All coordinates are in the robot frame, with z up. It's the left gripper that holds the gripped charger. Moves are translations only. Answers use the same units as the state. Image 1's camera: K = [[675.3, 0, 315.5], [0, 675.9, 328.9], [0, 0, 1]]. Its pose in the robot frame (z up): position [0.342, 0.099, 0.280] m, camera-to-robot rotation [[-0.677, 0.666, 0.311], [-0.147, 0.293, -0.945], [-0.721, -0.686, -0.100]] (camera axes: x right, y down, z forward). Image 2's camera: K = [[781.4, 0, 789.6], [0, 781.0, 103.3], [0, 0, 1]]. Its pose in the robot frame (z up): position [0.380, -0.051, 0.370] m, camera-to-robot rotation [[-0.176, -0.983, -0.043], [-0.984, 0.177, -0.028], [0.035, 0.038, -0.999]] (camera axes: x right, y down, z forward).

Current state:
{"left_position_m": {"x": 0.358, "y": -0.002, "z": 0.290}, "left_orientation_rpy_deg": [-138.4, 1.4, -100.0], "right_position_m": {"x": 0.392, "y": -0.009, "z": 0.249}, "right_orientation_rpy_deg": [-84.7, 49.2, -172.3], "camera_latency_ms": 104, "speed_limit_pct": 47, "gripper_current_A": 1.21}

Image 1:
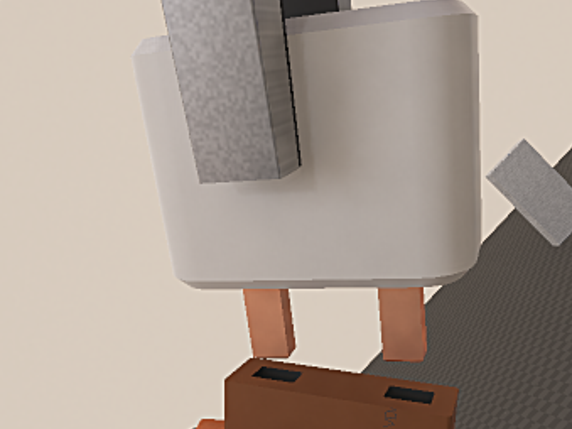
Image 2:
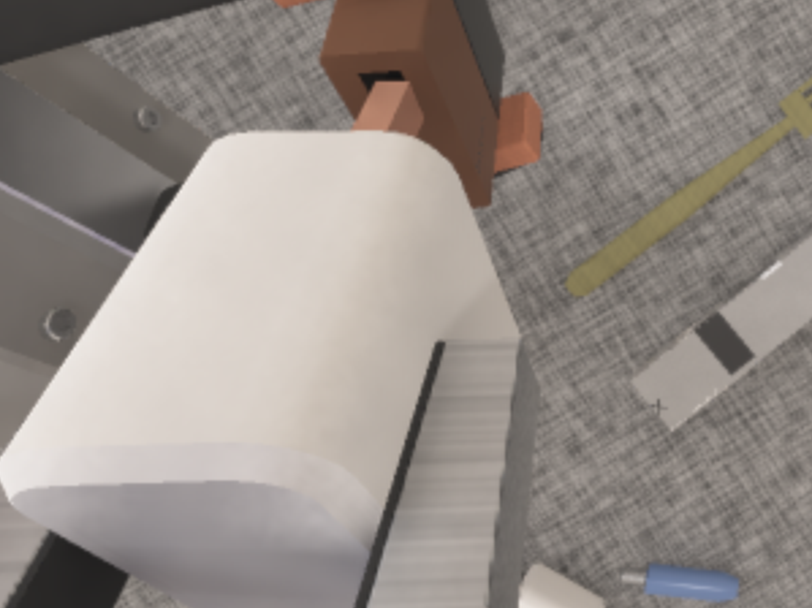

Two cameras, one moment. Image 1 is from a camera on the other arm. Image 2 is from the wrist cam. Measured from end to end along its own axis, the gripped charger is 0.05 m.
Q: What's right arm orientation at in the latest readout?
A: [-84.7, 49.2, -172.3]
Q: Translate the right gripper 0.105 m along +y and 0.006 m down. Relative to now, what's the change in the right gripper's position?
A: {"x": 0.000, "y": 0.105, "z": -0.006}
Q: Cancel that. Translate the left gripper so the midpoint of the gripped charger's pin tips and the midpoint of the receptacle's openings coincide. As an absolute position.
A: {"x": 0.360, "y": 0.000, "z": 0.287}
